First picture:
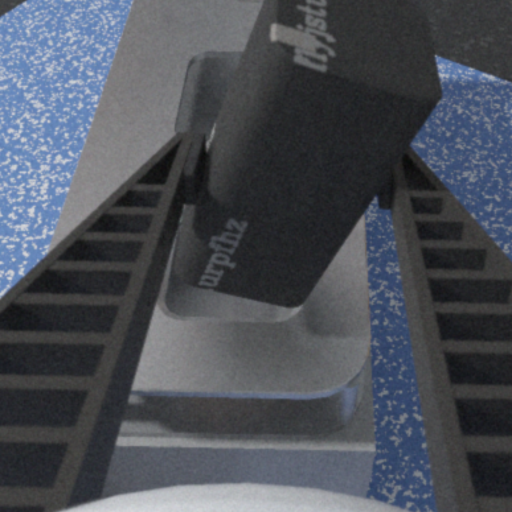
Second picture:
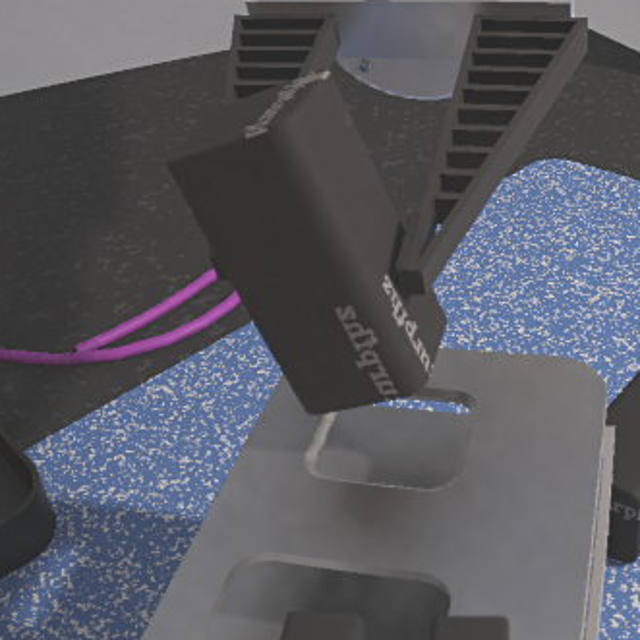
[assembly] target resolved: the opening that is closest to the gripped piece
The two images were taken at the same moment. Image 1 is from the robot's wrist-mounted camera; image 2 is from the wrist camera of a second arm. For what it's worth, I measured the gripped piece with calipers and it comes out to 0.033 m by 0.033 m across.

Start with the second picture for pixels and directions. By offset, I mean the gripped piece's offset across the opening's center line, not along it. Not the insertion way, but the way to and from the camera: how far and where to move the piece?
7 mm closer to the camera

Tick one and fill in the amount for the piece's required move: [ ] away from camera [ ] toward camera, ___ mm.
Toward camera, 7 mm

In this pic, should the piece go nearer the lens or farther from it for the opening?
Nearer

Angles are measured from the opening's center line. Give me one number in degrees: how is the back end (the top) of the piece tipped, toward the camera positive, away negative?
-5°

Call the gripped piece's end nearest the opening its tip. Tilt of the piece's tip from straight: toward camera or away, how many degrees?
Toward, 5°

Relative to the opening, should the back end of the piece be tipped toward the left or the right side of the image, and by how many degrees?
Toward the right side, 20 degrees

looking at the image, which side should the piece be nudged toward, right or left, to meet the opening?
right
